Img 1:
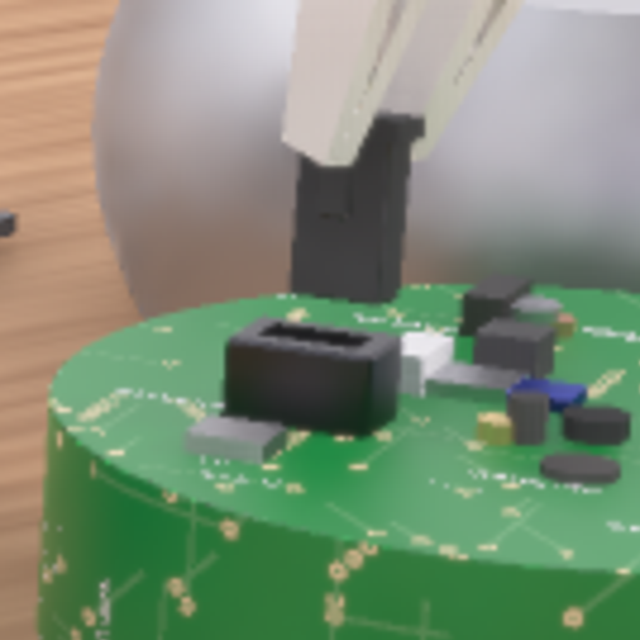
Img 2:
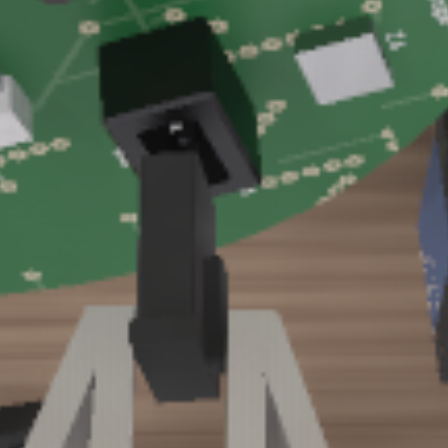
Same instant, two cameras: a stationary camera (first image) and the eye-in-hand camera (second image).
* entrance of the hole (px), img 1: [315, 335]
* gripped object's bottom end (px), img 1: [343, 297]
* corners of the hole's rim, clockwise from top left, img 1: [255, 334], [274, 322], [375, 336], [356, 349]
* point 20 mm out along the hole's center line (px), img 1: [332, 113]
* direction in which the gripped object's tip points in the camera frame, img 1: [-0.04, 0.95, 0.31]
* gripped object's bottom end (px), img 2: [178, 181]
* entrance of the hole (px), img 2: [184, 156]
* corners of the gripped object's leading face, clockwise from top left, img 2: [138, 153], [196, 148], [216, 207], [161, 212]
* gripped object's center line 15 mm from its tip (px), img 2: [176, 356]
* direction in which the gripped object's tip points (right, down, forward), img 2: [0.01, -0.92, 0.39]
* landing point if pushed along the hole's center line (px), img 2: [175, 141]
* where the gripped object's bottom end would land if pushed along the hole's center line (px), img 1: [340, 339]

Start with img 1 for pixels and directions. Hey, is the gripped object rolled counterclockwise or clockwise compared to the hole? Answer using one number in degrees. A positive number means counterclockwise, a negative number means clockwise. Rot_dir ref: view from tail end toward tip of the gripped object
-9

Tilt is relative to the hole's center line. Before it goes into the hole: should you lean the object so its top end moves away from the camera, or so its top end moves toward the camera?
toward

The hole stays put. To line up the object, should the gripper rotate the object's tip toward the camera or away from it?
Rotate the tip 6° away from the camera.

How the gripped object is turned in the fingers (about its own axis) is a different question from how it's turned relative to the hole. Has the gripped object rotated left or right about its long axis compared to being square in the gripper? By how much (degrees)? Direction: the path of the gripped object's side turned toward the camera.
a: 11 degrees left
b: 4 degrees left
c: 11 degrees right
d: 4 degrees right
c

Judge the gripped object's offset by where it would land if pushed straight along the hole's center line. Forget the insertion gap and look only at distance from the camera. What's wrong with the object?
Too close to the camera.

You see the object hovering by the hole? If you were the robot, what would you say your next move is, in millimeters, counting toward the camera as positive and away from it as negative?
-0.7 mm

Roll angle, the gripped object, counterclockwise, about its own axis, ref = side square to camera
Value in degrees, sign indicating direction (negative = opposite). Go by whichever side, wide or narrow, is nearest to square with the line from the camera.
-27
